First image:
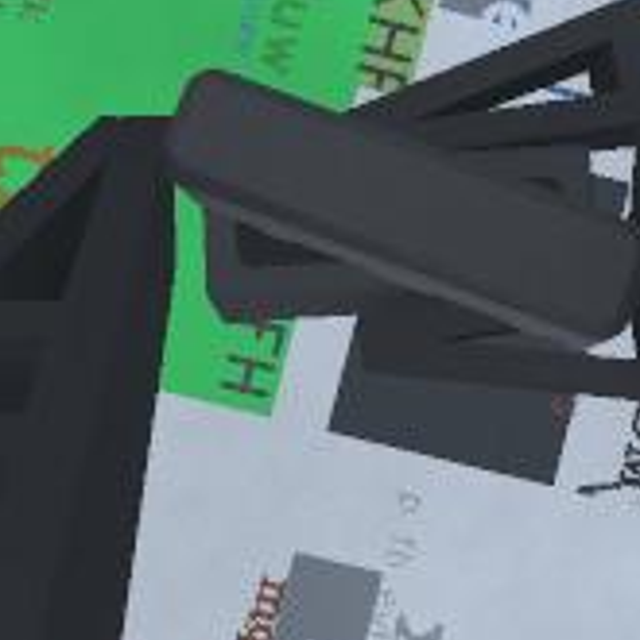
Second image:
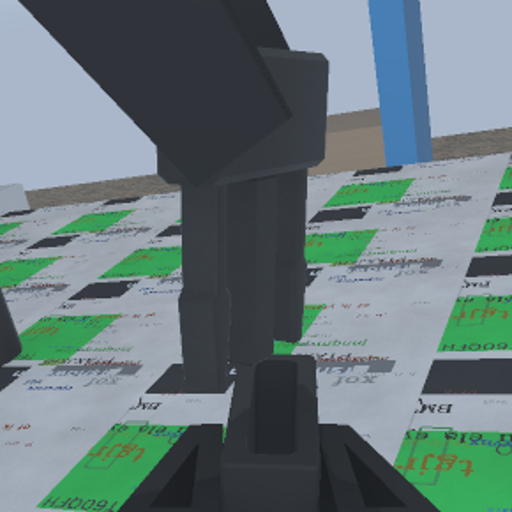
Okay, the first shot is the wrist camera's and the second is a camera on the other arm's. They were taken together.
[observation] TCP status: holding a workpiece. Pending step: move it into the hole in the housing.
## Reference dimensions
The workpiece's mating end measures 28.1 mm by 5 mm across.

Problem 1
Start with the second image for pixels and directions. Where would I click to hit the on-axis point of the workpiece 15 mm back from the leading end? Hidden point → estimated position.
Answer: [249, 249]
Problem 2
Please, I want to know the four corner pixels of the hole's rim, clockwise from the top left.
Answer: [256, 359], [297, 360], [297, 455], [244, 453]
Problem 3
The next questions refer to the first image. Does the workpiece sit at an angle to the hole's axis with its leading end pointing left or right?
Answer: right
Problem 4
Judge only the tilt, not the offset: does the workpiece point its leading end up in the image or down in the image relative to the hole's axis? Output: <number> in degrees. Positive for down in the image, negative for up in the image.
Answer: -0.2
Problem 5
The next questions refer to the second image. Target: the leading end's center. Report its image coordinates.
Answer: [247, 359]
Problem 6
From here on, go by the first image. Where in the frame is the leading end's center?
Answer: [409, 256]
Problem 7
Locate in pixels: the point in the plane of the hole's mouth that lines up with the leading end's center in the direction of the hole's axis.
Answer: [404, 263]
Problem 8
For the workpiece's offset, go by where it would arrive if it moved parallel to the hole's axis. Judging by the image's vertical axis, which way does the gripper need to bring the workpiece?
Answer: Up
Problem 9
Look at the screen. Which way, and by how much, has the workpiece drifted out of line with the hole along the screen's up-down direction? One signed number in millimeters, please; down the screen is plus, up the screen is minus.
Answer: +4 mm
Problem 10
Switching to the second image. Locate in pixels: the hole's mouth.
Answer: [274, 401]
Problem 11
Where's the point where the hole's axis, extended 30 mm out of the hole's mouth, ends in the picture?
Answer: [278, 183]
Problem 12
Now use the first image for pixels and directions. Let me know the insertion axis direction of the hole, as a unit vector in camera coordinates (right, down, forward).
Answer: [-0.06, 0.23, 0.97]
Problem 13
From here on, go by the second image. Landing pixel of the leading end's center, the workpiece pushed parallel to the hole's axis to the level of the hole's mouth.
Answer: [247, 400]
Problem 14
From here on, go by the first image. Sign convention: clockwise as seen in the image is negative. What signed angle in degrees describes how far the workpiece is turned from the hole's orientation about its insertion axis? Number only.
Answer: -24.8
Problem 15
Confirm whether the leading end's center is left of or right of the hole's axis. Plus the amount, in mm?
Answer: 0 mm
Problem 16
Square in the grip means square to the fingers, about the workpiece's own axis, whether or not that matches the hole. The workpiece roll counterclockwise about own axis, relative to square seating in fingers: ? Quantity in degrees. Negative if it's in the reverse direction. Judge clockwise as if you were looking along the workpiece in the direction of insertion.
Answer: -20.6
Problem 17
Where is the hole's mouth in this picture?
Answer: [401, 221]
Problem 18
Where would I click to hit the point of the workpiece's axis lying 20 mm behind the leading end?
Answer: [406, 231]
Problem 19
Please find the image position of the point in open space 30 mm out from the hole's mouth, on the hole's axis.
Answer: [428, 173]
